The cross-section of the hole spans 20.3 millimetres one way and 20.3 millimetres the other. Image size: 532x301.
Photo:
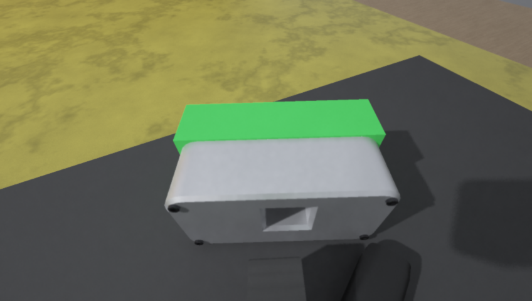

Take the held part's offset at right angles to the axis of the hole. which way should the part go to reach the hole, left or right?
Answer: right
